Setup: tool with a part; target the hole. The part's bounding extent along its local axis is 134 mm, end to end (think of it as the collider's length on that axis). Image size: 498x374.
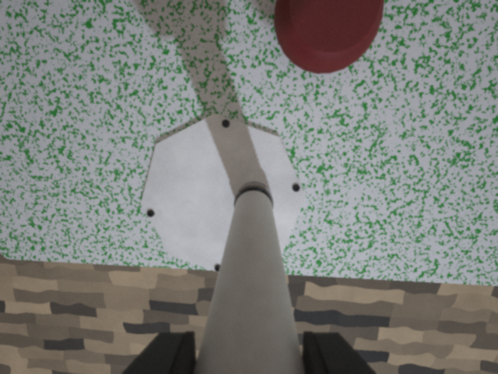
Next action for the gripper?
Tilt the part's rear end 5 degrees toward the camera, pivoting on its tip. Shift the part 0.09 cm toward the camera. Then slide it straight in.
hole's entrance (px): (253, 204)
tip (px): (253, 208)
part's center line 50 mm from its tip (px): (252, 245)
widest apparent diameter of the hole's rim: 36 px
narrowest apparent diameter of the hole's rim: 35 px
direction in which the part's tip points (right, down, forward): [0.03, -0.28, 0.96]
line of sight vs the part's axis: 22 degrees
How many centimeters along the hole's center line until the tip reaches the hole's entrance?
Can't tell exactly from this far: probably 0.00 to 1.40 cm. A closer look would settle it.
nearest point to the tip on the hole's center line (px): (253, 207)
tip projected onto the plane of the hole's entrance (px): (253, 206)
